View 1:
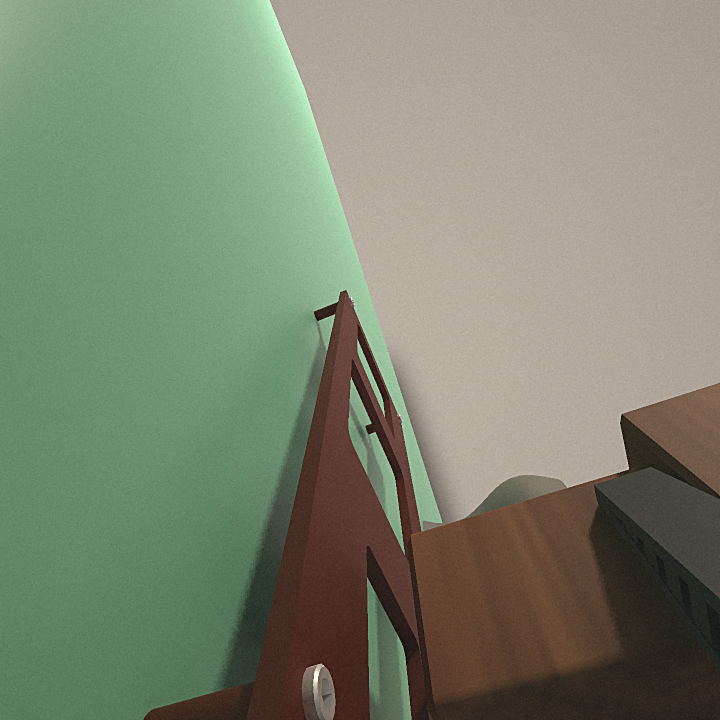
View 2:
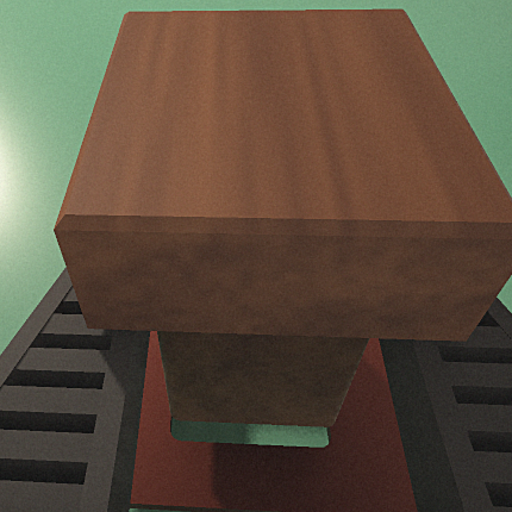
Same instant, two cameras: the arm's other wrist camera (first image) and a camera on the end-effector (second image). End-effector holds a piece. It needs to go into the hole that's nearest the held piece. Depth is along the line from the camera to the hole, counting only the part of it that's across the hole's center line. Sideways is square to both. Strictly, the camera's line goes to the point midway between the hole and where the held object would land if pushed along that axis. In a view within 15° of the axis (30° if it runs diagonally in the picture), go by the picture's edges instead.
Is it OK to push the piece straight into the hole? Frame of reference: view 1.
Yes. It's lined up and straight, so slide it straight in.

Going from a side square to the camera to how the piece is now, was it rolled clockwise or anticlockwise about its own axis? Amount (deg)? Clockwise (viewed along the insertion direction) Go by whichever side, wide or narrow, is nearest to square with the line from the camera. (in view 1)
clockwise, 33°
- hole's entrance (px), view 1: x=401, y=676
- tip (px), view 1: x=441, y=664
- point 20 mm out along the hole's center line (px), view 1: x=519, y=644
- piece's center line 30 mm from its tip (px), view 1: x=627, y=617
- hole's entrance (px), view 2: x=247, y=364
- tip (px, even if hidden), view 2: x=249, y=347
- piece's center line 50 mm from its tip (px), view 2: x=265, y=166
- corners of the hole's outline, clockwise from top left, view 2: x=180, y=298, x=312, y=301, x=332, y=447, x=168, y=440
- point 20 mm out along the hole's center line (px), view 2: x=251, y=313
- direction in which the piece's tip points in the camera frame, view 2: [0.04, 0.74, 0.67]
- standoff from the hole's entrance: 7.0 mm
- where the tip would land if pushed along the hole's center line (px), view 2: x=248, y=363
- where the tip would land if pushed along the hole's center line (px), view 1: x=401, y=675

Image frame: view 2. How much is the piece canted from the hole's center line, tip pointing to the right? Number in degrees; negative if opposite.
0
